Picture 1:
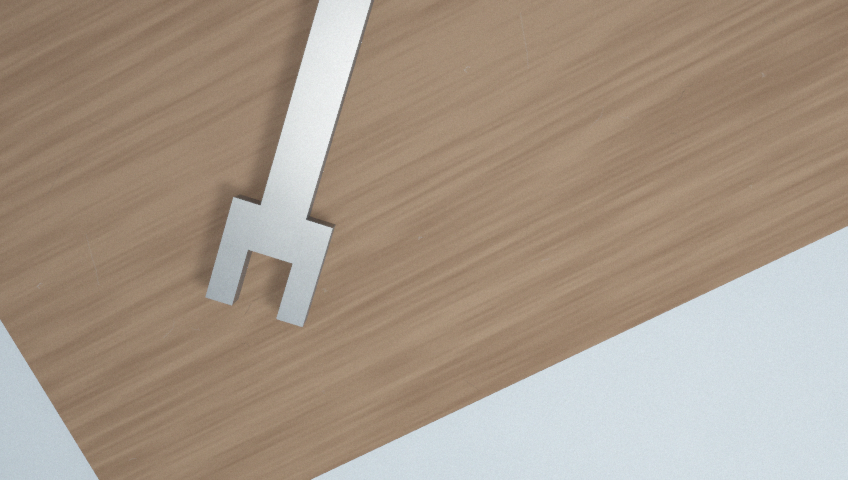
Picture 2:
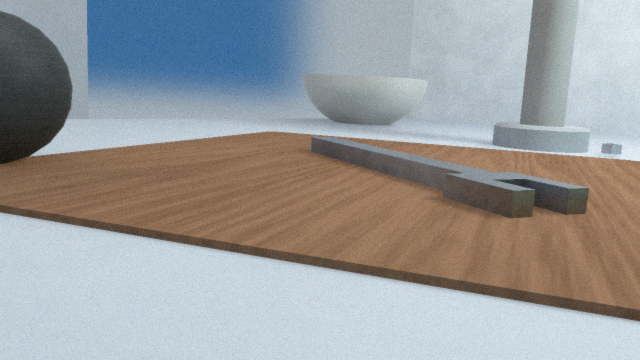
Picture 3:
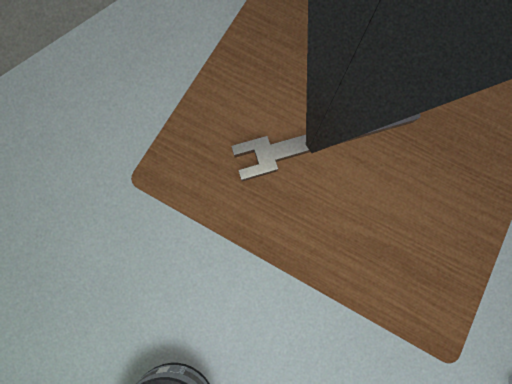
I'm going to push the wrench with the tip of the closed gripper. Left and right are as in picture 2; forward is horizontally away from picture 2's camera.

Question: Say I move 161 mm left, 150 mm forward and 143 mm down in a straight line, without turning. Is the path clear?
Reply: Yes
